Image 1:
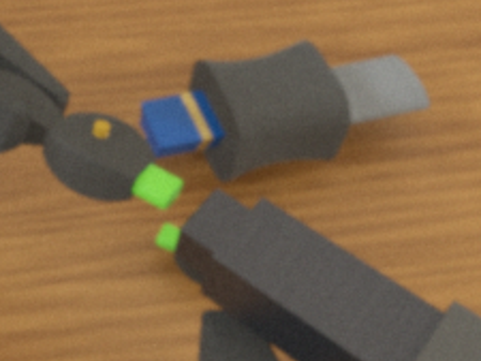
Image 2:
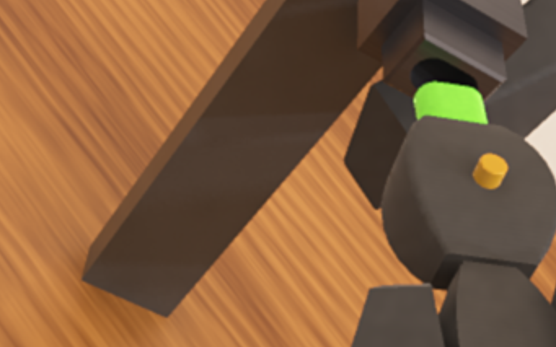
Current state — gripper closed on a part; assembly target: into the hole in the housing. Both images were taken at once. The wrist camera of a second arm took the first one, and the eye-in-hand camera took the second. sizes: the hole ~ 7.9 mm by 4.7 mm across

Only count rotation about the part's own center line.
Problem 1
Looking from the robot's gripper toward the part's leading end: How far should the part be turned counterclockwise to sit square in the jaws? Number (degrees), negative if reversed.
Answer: +14

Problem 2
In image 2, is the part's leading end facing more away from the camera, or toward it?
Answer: away

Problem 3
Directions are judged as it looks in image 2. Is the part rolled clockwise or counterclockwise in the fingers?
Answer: clockwise
